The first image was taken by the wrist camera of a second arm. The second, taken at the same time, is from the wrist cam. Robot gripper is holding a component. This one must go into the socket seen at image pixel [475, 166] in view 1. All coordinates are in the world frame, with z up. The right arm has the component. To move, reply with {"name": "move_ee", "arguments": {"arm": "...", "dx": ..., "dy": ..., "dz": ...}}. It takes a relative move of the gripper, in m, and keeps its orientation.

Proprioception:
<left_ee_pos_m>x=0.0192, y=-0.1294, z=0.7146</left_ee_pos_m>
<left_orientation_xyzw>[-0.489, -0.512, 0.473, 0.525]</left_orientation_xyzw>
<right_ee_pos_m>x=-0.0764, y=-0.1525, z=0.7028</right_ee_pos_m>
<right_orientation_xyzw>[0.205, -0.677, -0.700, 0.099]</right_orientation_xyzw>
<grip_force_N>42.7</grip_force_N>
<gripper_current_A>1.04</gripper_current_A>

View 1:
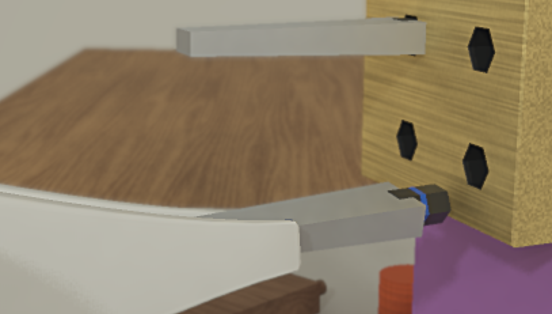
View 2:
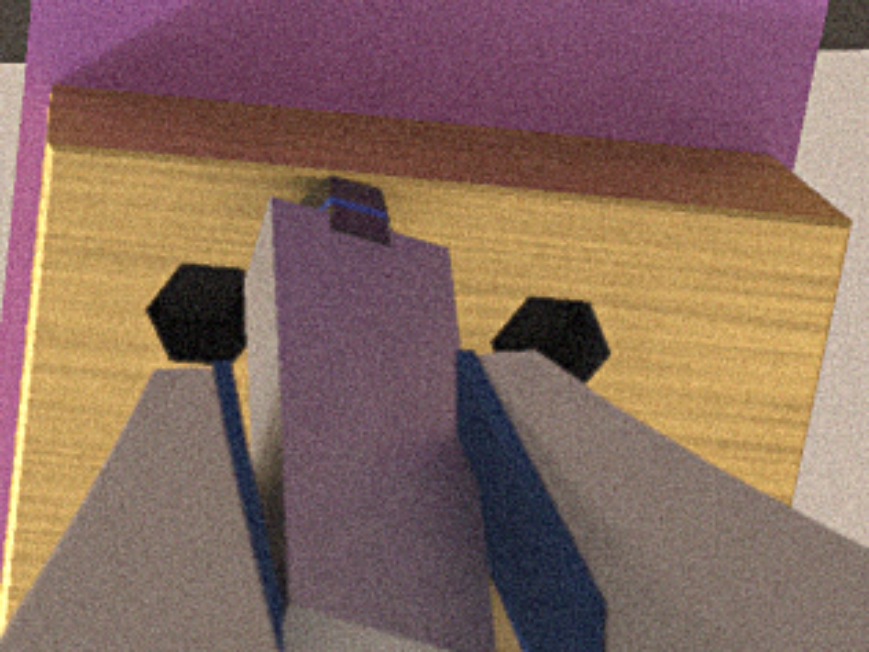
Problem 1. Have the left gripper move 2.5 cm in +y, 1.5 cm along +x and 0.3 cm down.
{"name": "move_ee", "arguments": {"arm": "left", "dx": 0.0150, "dy": 0.0250, "dz": -0.0030}}
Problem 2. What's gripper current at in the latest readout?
1.04 A
